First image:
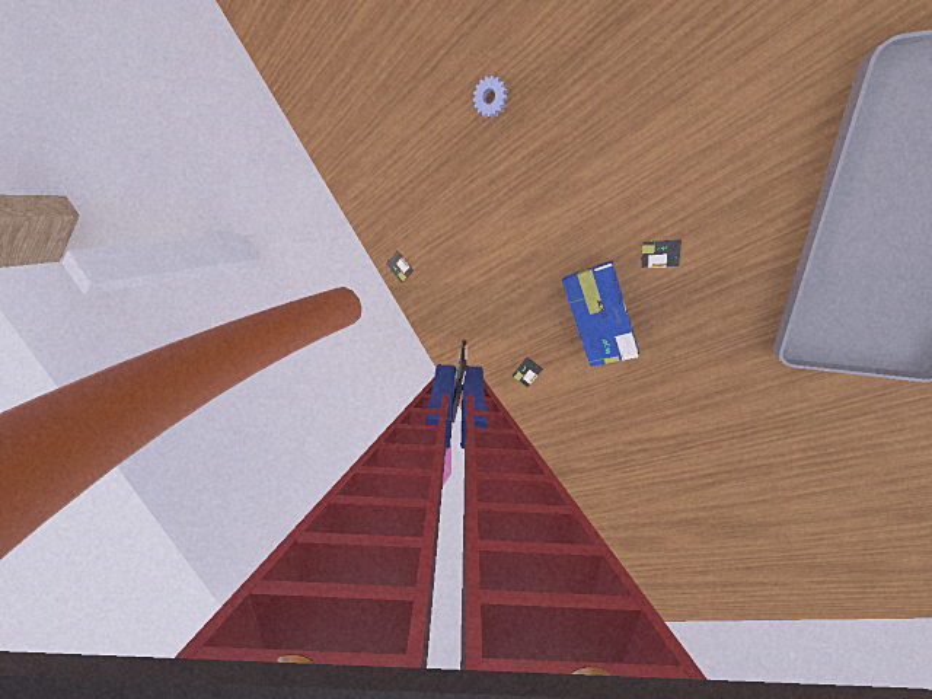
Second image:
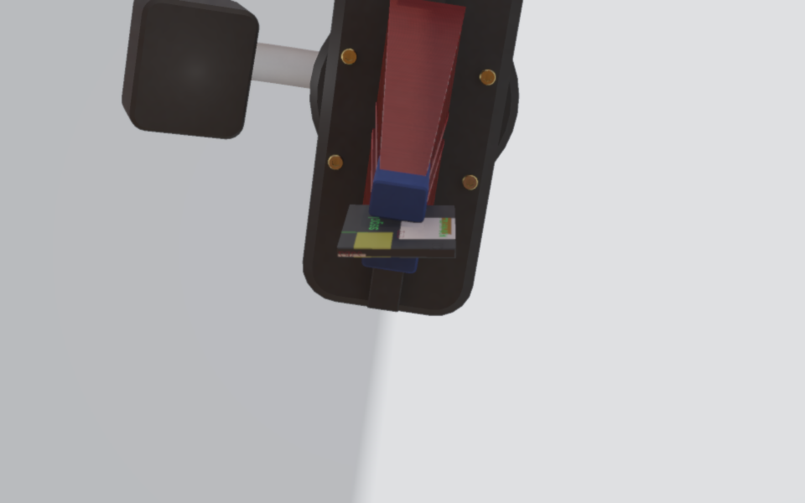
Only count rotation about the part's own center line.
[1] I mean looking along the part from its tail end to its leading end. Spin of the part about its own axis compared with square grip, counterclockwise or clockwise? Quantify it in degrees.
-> Clockwise, 8 degrees
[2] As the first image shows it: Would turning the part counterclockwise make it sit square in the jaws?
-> Yes
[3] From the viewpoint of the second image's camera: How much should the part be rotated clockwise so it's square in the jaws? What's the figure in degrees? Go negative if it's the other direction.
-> 8
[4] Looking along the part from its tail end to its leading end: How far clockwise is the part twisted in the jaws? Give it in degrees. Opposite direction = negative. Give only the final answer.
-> 8
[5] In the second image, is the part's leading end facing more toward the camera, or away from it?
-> Toward
